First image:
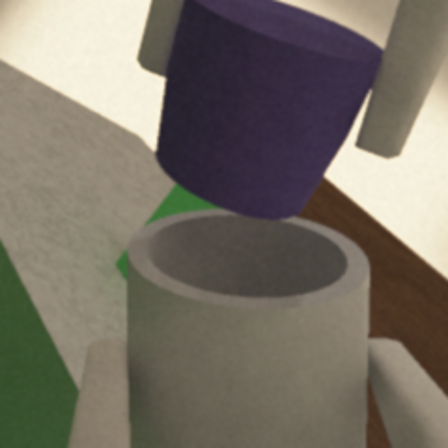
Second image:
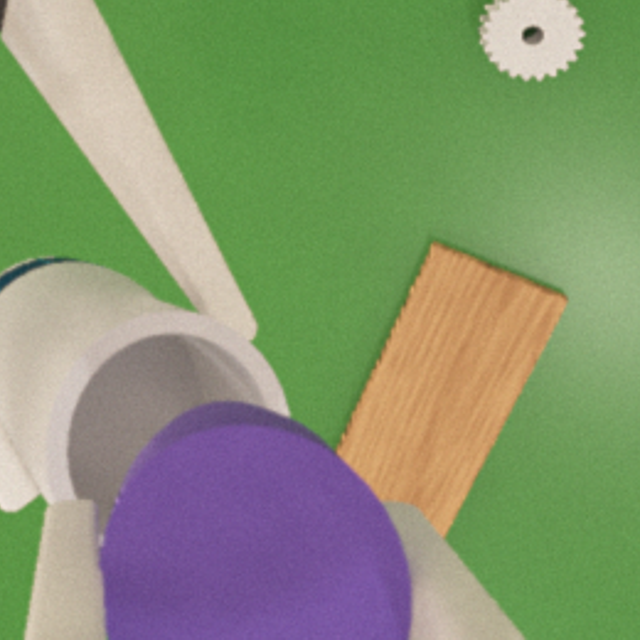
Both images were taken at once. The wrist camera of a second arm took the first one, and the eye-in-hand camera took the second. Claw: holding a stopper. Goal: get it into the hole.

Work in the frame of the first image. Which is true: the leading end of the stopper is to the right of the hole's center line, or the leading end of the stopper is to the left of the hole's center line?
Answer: left
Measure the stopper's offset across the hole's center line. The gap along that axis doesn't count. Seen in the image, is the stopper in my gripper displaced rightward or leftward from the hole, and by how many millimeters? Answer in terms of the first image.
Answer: Leftward, 3 mm
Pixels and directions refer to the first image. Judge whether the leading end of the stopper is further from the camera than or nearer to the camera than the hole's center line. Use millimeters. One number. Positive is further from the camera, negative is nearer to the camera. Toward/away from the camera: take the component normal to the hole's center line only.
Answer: 6
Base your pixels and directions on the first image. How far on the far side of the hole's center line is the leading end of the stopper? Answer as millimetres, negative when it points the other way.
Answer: 6
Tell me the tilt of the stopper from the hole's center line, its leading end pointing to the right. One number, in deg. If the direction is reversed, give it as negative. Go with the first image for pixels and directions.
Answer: -18
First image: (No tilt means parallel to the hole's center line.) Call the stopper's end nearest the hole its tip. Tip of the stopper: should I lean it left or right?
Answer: Right.
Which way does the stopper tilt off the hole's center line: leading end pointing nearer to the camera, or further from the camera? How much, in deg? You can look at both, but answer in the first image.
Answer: further, 7 degrees
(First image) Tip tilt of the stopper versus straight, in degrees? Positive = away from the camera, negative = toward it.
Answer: +7°
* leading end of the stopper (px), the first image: [228, 174]
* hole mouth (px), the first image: [244, 250]
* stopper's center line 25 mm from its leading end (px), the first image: [280, 30]
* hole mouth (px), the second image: [172, 445]
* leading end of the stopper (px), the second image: [233, 501]
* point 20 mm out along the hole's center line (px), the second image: [229, 488]
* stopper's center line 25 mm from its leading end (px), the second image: [250, 579]
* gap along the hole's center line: 10 mm
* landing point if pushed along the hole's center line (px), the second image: [205, 479]
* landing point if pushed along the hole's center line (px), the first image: [228, 234]
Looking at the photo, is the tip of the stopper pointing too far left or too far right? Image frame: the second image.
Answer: It's pointing too far right.
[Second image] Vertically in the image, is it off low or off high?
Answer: Low
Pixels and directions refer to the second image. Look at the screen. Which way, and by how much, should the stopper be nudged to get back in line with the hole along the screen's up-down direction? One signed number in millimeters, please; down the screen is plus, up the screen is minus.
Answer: -5 mm
